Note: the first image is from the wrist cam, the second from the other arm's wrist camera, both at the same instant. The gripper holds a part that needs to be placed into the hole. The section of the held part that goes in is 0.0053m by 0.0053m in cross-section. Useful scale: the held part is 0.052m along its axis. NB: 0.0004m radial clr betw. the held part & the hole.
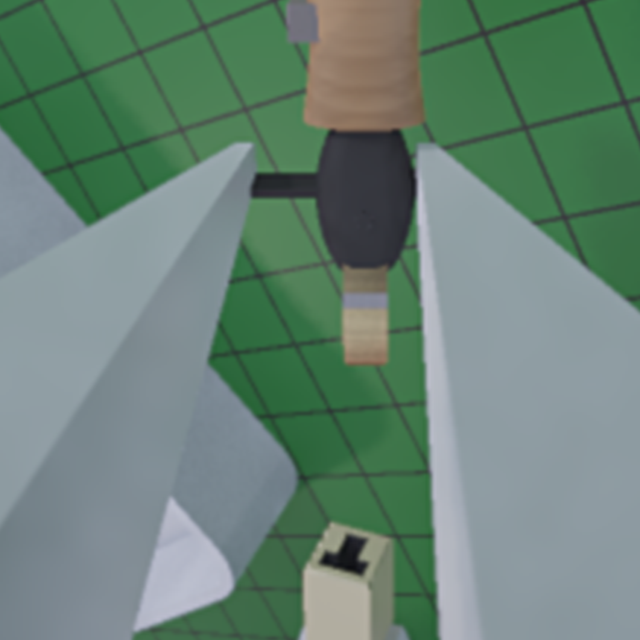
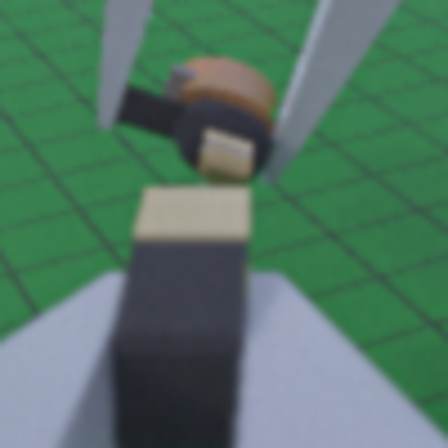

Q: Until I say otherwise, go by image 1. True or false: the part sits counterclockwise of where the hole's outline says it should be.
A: True.

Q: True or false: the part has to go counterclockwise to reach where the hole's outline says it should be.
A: False.

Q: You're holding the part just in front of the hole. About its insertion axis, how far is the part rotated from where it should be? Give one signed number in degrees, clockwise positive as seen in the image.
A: -19°

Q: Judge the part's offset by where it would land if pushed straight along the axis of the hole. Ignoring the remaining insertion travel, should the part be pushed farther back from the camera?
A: No.

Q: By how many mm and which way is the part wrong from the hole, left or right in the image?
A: 2.5 mm right
